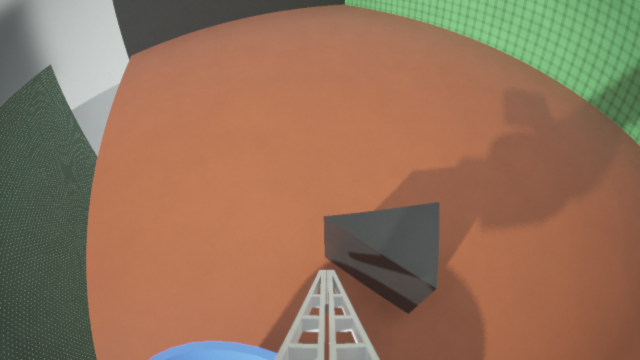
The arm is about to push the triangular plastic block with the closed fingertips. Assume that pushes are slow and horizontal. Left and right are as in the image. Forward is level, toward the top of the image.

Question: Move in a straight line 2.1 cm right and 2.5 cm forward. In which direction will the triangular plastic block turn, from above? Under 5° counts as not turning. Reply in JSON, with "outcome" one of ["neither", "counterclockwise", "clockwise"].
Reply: {"outcome": "clockwise"}

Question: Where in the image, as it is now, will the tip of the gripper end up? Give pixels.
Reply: (367, 228)
